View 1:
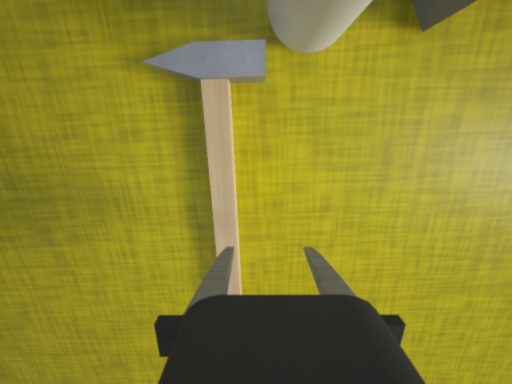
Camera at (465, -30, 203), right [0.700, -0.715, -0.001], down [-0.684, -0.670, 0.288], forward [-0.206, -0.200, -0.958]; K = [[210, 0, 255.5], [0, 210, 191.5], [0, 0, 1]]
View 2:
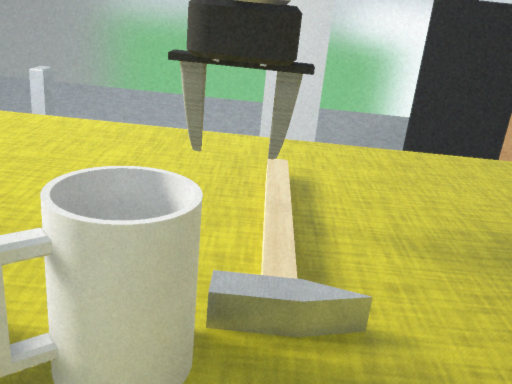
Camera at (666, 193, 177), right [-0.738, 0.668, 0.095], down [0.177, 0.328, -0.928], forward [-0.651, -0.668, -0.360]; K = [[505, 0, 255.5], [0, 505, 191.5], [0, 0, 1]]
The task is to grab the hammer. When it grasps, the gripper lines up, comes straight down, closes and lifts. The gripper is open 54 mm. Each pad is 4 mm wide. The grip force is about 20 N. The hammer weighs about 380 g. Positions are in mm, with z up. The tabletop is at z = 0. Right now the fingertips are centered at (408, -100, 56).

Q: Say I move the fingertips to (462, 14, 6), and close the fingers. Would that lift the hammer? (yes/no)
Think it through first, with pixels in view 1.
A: Open fingertips: (185, 94) and (248, 94)
Their height above the table: 6 mm
Way in: clear.
The fingers overlap it by 12 mm from their tips.
Width at the pads: 20 mm
Once gripped, the pads press on it head-on.
Weight: about 380 g
Center of mass: (219, 93), 1 mm horizontally from the middle of where it's gripped
The pads can hold that.
Answer: yes

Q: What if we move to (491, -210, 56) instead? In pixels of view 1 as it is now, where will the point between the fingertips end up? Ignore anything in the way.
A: (436, 266)

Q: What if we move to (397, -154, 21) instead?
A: (296, 269)
